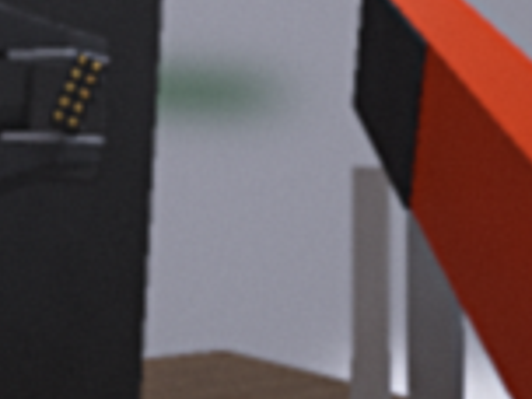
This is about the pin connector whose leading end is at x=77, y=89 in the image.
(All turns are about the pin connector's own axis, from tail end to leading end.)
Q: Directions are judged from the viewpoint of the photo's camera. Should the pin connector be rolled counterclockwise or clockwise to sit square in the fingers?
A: Counterclockwise

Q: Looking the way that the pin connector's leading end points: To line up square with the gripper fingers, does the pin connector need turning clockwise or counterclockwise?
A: Clockwise
